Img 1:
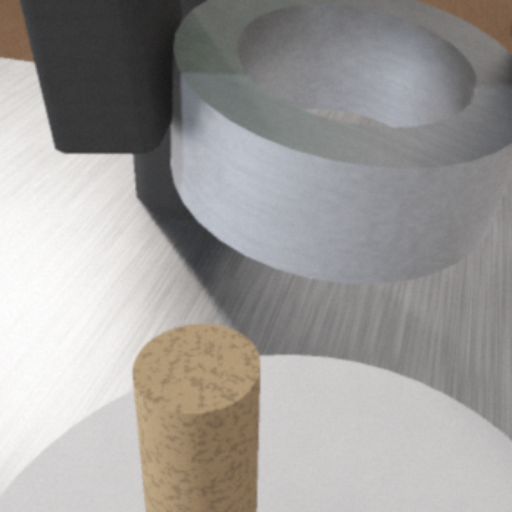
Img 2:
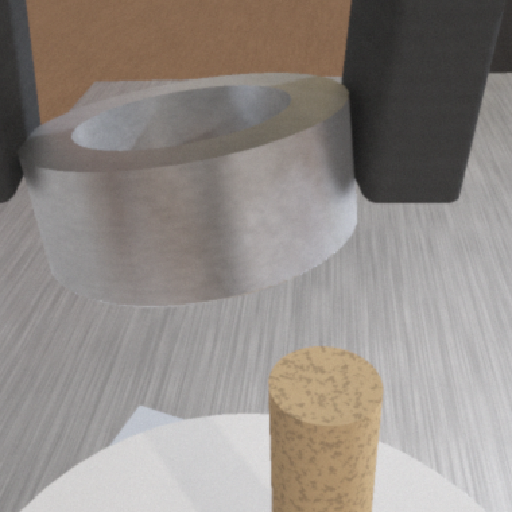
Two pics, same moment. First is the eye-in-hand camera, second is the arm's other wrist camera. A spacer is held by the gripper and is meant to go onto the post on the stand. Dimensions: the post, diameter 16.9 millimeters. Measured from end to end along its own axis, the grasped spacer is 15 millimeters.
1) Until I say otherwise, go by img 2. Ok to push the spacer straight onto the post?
Not yet. Swing the spacer's top 5.6° right and 7.0° towards the camera, pivoting on its lower end. Shift the spacer 16.3 mm right and 4.3 mm away from the camera. Then push it straight on.
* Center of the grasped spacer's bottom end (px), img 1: (337, 168)
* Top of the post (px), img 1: (197, 365)
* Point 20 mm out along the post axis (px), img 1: (193, 244)
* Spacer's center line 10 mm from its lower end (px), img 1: (351, 96)
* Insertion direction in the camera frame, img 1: [-0.08, 0.85, 0.52]
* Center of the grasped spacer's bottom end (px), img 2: (200, 228)
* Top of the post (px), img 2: (324, 383)
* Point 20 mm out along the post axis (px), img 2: (328, 274)
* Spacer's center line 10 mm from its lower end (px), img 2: (187, 152)
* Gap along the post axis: 30.2 mm
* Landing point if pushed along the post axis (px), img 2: (215, 403)
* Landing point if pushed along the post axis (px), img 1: (321, 357)
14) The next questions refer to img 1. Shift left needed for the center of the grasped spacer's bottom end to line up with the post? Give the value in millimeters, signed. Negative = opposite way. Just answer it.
16.8
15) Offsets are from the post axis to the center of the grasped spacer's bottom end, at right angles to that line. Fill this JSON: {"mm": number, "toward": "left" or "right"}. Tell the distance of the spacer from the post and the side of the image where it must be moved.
{"mm": 16.8, "toward": "left"}
